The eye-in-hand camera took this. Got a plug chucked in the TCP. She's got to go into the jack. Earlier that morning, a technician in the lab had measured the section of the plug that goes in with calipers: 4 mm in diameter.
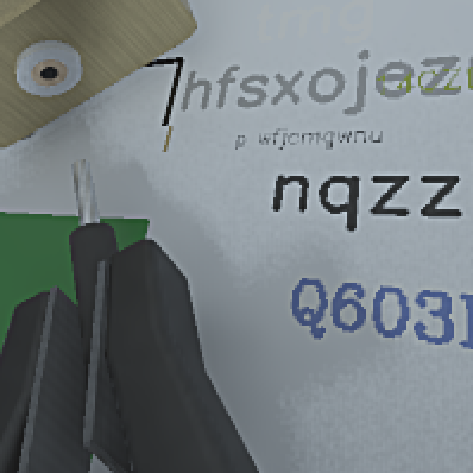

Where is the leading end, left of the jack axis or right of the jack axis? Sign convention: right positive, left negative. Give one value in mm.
+4.0
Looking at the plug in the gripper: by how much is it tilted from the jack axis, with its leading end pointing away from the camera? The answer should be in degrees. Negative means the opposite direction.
0
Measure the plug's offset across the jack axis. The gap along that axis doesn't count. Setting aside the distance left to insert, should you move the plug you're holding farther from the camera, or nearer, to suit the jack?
Nearer
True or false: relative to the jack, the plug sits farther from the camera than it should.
True
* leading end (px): (80, 163)
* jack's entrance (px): (49, 73)
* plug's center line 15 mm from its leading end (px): (90, 222)
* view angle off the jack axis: 44°
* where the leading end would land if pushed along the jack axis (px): (69, 95)
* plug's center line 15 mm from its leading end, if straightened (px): (90, 222)
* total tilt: 0°
